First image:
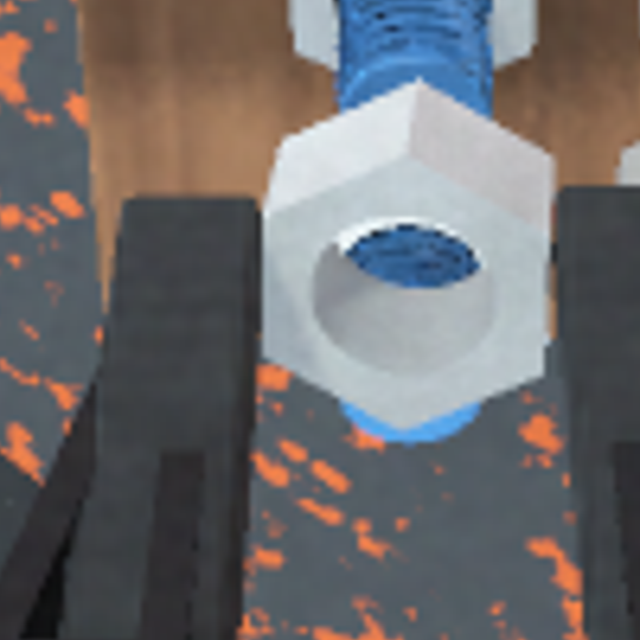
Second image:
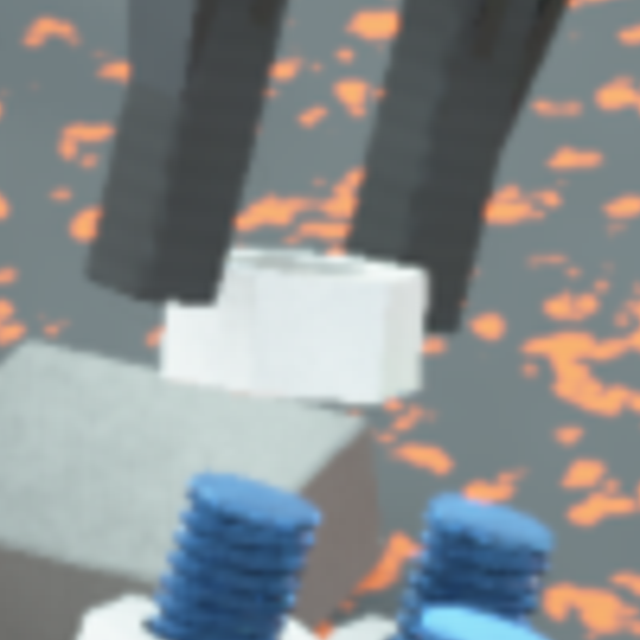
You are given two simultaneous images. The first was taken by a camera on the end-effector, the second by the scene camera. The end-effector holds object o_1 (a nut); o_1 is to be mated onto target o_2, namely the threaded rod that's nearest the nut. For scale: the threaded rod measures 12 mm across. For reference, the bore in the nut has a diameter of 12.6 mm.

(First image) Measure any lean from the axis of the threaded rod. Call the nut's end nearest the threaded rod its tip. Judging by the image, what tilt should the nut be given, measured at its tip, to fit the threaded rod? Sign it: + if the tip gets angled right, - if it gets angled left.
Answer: -5°
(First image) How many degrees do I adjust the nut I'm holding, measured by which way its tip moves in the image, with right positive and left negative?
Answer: -5°
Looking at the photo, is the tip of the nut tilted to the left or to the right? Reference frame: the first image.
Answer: To the right.
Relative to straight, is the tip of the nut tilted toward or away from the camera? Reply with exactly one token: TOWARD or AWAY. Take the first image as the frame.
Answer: AWAY
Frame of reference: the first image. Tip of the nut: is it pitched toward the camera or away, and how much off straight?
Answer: Away, 13°
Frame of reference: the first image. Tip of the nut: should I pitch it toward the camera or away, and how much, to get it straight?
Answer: Toward, 13°
